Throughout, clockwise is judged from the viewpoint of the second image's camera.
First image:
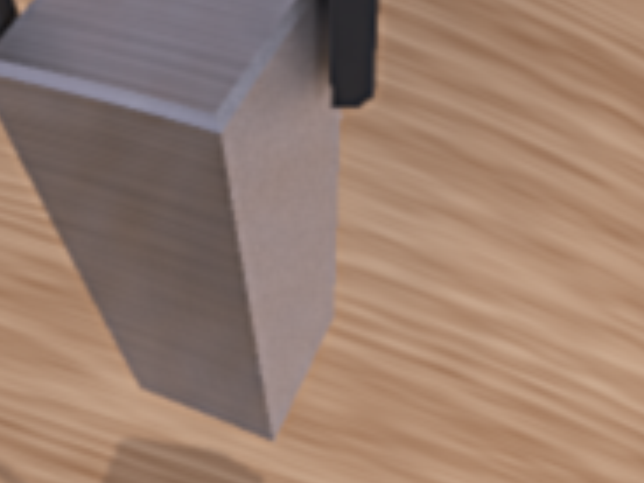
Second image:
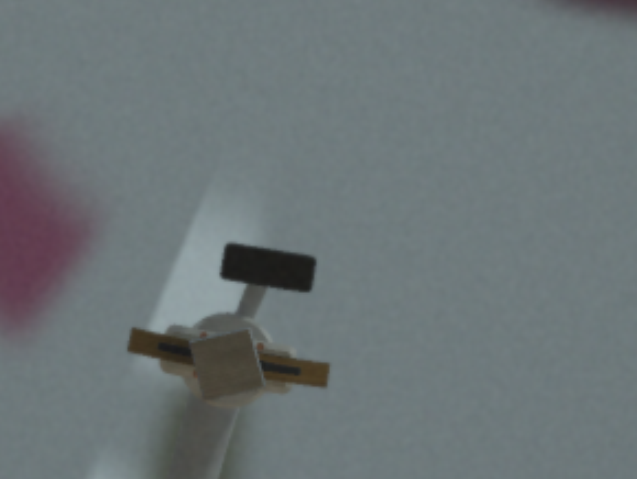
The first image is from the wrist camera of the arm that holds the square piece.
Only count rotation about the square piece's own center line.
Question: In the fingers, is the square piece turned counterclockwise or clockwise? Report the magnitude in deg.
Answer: 24° counterclockwise
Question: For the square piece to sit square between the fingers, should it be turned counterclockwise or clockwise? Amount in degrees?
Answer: 24° clockwise
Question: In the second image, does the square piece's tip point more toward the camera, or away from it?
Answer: toward
